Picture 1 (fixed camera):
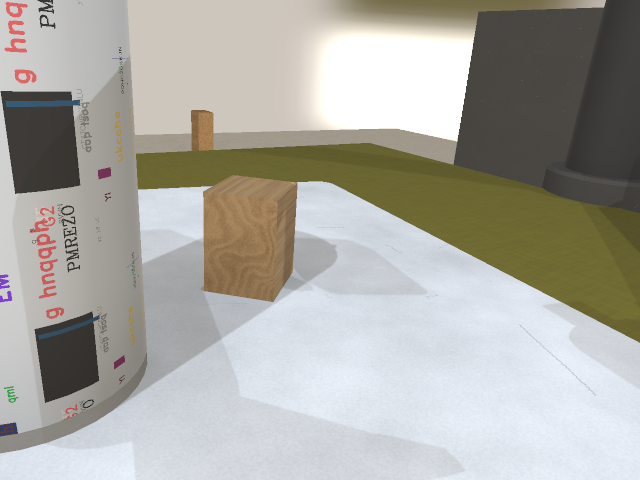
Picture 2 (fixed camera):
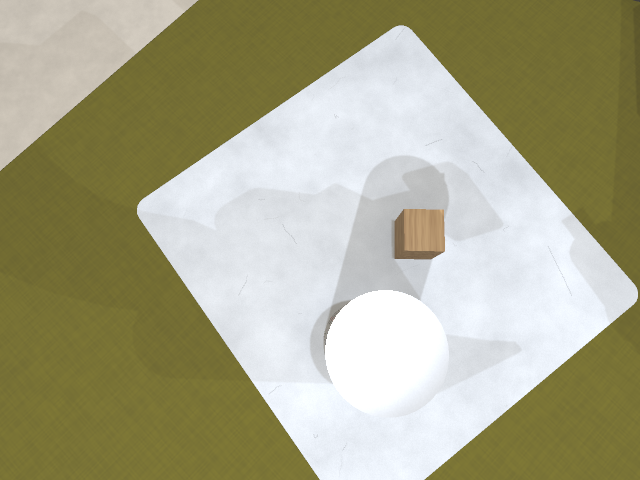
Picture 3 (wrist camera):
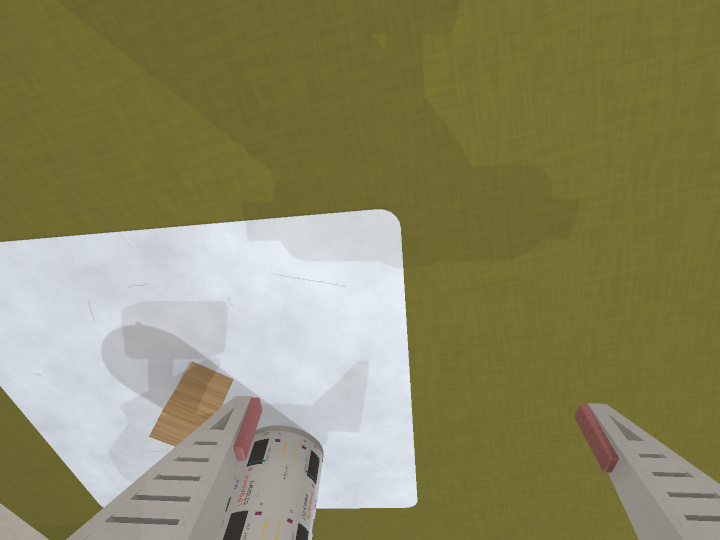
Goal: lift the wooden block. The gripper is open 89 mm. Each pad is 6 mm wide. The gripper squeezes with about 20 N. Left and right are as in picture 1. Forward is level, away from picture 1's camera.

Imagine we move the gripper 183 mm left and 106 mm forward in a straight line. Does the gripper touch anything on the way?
No
